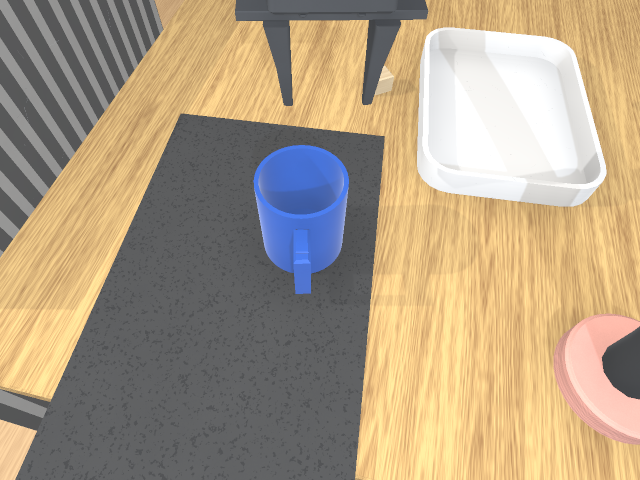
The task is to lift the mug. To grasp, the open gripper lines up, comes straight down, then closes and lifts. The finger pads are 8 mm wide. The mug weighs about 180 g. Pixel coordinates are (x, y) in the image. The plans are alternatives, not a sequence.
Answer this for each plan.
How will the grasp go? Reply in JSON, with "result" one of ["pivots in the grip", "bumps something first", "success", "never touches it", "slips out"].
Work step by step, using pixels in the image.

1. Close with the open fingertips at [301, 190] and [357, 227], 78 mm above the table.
Way in: clear.
The fingers overlap it by 3 mm from their tips.
Width at the pads: 4 mm
Once gripped, the pads press on it about 5° from head-on.
Weight: about 180 g
Center of mass: [302, 222], 28 mm horizontally from the middle of where it's gripped
The pads can hold that.
Answer: {"result": "success"}

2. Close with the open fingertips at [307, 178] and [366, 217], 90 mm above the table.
Way in: clear.
Between the pads: nothing. They close 8 mm short of it.
Answer: {"result": "never touches it"}

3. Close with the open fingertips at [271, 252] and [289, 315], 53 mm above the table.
Way in: clear.
Between the pads: nothing. They close 8 mm to the side of it.
Answer: {"result": "never touches it"}

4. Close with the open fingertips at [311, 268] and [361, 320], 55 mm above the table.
Way in: a finger hits the mug at [303, 255].
Answer: {"result": "bumps something first"}

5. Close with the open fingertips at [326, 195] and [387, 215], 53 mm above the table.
Way in: clear.
The fingers overlap it by 29 mm from their tips.
Width at the pads: 5 mm
Once gripped, the pads press on it head-on.
Weight: about 180 g
Center of mass: [302, 222], 34 mm horizontally from the middle of where it's gripped
The pads can hold that.
Answer: {"result": "success"}
